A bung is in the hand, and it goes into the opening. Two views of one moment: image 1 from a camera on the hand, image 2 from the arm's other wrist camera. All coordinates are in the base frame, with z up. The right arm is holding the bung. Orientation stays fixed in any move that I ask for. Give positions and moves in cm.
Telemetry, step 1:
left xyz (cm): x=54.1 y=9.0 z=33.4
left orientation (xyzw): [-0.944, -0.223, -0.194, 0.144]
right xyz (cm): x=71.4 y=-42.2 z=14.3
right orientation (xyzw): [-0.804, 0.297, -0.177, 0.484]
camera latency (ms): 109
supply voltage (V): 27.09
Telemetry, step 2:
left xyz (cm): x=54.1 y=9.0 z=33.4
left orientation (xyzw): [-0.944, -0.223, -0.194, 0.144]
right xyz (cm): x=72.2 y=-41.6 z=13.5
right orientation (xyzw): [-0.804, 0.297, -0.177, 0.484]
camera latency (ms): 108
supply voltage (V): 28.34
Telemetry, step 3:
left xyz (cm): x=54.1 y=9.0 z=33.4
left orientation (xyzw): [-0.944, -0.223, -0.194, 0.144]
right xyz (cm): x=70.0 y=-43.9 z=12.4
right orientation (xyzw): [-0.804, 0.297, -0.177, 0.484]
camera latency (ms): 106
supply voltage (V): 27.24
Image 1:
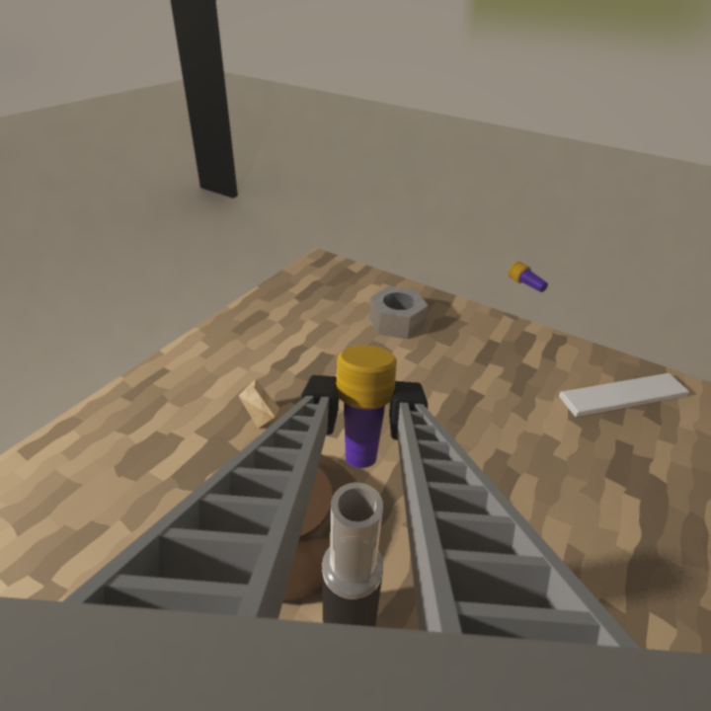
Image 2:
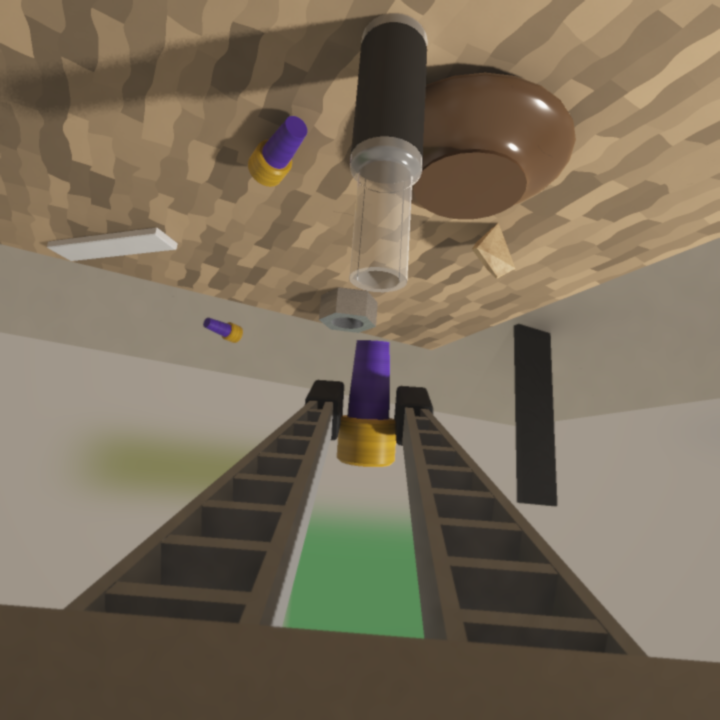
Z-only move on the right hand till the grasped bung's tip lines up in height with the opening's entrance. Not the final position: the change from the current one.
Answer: x=0.0 y=0.0 z=-1.7
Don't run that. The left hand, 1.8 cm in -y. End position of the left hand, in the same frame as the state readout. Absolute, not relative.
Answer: x=54.1 y=7.2 z=33.4
